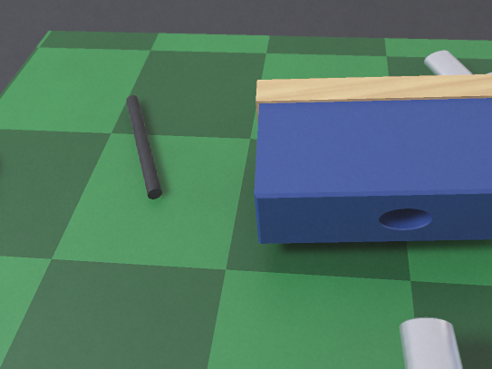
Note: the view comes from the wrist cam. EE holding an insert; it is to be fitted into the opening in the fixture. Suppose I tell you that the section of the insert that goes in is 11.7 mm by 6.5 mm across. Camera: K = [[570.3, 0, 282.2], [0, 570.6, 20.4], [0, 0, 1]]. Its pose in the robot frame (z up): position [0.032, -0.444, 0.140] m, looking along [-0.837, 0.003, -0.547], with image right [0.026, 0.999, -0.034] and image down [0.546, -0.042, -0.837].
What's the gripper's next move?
Swing the insert's back end 5 degrees to the far side, pivoting on its leading end. Move the insert 0.12 cm to the near side. Then slide it straight in.
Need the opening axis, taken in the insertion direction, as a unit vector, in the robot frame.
[-1.00, 0.03, 0.00]
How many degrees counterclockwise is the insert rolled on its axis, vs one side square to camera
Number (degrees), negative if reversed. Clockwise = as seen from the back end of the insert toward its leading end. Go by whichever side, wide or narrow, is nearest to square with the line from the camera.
-12
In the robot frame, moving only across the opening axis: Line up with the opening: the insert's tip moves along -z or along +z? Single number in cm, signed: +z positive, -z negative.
0.12
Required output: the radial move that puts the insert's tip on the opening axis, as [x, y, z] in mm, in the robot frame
[0.0, 0.2, 1.2]
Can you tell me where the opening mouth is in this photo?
x=405, y=219
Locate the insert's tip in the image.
x=425, y=324
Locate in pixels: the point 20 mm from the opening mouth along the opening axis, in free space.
x=421, y=293
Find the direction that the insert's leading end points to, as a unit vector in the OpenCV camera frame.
[0.04, -0.48, 0.88]
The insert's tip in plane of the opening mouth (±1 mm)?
no
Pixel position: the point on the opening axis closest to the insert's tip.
x=426, y=321
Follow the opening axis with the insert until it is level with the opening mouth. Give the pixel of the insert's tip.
x=404, y=222
